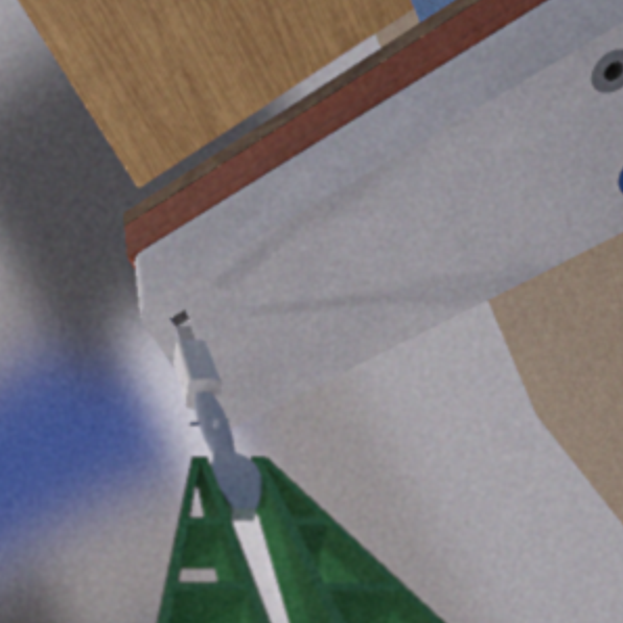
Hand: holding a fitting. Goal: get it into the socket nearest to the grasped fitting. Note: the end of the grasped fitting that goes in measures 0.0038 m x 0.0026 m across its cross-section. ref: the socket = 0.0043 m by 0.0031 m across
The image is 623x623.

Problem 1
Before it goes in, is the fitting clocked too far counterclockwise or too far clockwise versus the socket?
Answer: clockwise

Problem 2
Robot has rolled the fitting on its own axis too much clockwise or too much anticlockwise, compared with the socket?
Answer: clockwise

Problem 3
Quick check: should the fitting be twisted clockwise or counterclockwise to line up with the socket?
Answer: counterclockwise

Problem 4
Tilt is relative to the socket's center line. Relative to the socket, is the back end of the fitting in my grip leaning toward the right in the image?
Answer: Yes
